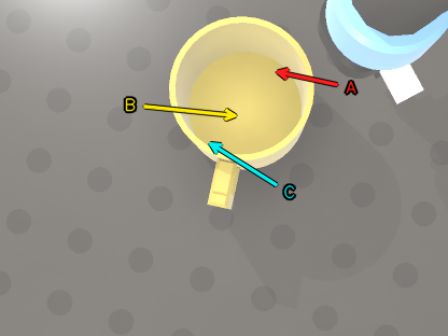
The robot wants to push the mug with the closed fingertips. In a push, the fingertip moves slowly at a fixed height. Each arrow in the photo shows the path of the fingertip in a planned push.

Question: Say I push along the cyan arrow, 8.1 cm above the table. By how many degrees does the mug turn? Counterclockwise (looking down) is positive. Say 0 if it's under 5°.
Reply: -30
